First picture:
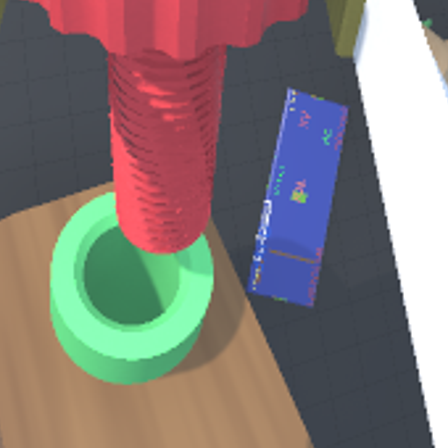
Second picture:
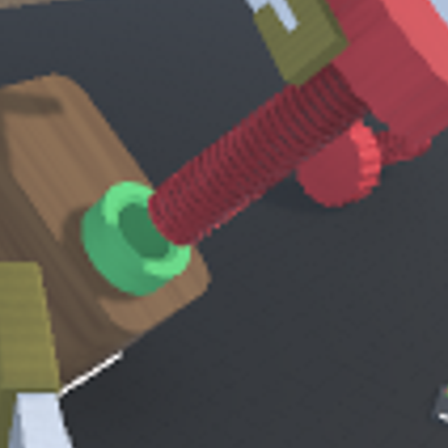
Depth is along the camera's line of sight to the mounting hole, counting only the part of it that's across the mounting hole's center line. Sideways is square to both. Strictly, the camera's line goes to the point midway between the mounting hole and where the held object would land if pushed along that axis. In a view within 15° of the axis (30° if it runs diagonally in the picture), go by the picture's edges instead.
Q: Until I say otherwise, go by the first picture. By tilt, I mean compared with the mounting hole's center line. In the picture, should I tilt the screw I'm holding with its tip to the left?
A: Yes
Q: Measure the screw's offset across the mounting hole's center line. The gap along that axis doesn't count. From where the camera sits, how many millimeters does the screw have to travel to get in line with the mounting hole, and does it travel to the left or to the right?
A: 4 mm, to the left
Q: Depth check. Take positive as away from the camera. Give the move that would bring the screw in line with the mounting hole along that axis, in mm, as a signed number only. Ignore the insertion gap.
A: -6
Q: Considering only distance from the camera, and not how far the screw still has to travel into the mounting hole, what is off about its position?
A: It is too far from the camera
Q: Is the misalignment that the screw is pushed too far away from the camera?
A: Yes
